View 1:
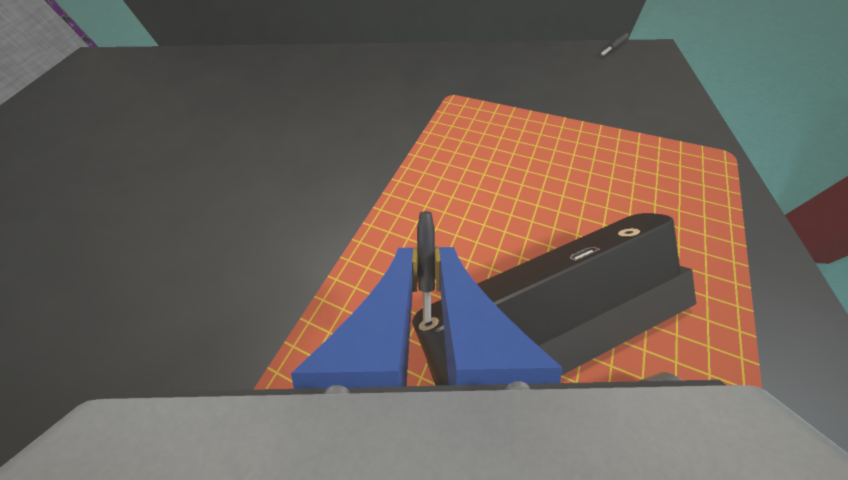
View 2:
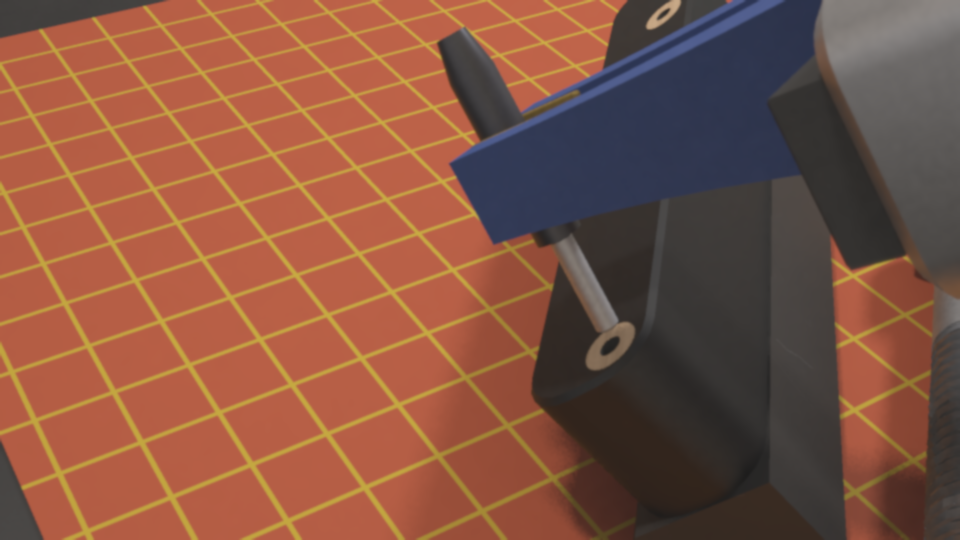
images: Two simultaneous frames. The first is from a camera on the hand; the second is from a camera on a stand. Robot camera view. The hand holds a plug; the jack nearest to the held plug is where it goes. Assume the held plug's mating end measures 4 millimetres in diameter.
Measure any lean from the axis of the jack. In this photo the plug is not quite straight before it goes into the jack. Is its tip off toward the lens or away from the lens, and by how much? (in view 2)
Toward the lens, 11°

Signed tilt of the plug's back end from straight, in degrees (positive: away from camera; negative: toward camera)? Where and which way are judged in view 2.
+11°

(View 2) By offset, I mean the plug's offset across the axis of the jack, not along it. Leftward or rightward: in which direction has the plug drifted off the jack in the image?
Rightward

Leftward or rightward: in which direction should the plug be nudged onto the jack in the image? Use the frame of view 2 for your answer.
Leftward

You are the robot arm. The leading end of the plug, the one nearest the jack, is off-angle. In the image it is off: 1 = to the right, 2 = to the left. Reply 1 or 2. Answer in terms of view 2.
2

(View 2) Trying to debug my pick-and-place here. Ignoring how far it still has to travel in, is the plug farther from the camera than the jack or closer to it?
Closer

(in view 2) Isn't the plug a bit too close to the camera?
Yes
